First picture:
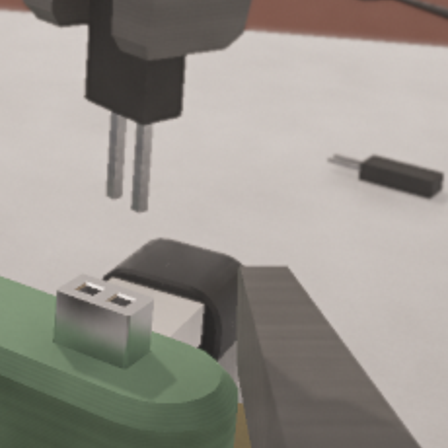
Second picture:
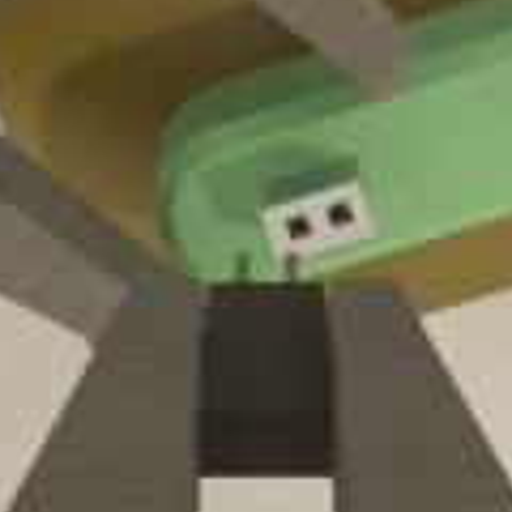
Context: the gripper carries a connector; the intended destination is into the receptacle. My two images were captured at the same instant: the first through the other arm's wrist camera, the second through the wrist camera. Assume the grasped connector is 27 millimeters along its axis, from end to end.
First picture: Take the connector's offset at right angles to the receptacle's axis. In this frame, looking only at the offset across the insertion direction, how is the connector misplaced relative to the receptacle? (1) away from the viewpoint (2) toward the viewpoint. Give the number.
2
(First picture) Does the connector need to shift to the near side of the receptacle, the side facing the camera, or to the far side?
far
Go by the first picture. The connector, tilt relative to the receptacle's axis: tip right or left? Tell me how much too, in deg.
right, 1°
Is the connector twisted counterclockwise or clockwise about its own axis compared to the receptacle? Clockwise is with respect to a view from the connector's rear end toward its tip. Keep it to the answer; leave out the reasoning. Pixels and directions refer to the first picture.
clockwise
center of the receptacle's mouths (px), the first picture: [105, 294]
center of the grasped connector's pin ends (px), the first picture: [126, 203]
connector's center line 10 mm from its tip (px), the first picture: [133, 96]
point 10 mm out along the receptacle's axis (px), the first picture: [112, 193]
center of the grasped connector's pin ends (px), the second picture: [267, 258]
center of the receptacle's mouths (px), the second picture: [318, 222]
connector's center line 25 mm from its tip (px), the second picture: [265, 430]
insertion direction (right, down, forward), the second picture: [0.00, -0.20, 0.98]
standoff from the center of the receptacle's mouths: 10.9 mm
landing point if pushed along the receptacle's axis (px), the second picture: [266, 199]
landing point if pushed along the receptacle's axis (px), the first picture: [117, 317]
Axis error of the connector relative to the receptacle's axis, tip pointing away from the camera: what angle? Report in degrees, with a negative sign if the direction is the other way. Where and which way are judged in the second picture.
1
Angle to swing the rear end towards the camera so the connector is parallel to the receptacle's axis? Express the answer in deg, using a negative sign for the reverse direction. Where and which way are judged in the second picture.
-1
